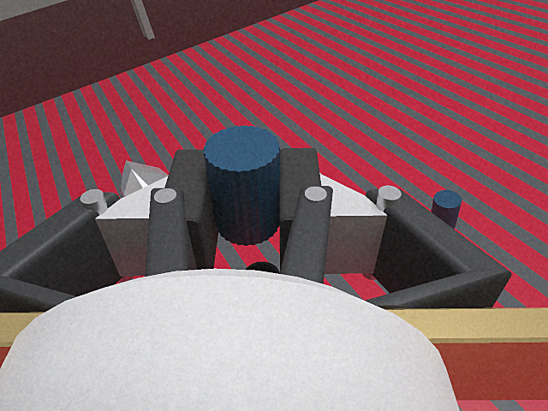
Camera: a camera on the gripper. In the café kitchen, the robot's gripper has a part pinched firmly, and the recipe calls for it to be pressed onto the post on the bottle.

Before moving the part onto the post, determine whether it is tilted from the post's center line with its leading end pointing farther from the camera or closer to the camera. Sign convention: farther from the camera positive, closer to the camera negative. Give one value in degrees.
2
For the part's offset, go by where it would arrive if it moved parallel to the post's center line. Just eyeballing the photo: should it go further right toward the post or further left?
It should go further right.
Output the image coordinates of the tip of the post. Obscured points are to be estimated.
(261, 275)
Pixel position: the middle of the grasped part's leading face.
(248, 220)
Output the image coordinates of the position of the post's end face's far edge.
(260, 261)
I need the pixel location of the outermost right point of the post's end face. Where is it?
(280, 274)
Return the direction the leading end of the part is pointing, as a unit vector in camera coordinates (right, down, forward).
[0.01, 0.71, 0.70]
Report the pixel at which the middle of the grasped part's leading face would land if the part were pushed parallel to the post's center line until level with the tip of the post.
(252, 275)
